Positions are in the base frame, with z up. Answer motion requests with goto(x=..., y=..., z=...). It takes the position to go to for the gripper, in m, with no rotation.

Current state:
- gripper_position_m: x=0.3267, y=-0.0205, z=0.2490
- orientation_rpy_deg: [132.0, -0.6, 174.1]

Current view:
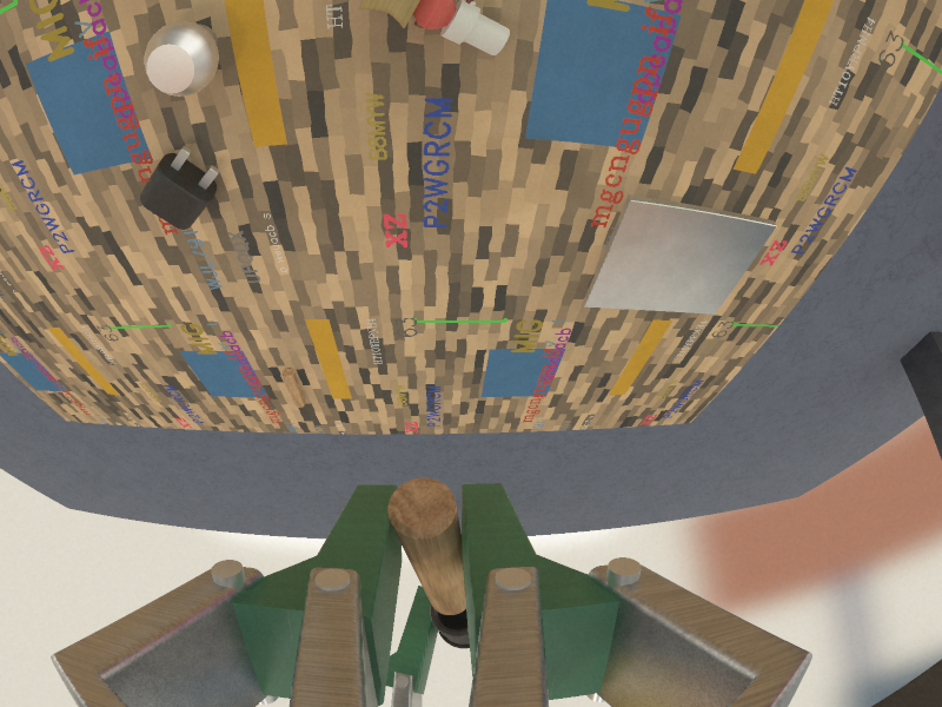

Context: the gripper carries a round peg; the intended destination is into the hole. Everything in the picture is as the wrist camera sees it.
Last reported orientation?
[132.0, -0.6, 174.1]
